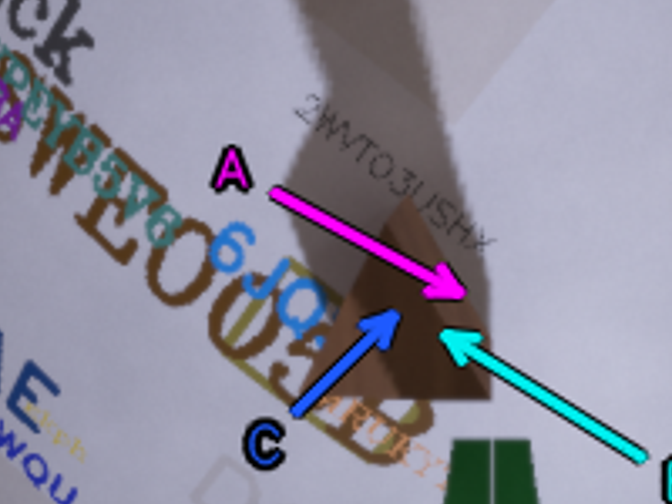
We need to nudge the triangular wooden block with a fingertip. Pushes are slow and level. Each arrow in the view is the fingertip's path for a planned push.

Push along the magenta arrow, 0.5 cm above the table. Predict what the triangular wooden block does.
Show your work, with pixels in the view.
The push goes from [275, 193] to [458, 293].
In the view, it goes mostly right.
The center of mass is at [401, 314]. Projected to the push's height, it's at [407, 299].
The push's line passes above the center of mass.
Pushing right, above the center of mass, turns it clockwise.
Answer: It slides, and turns clockwise by about 60° (seen from above).
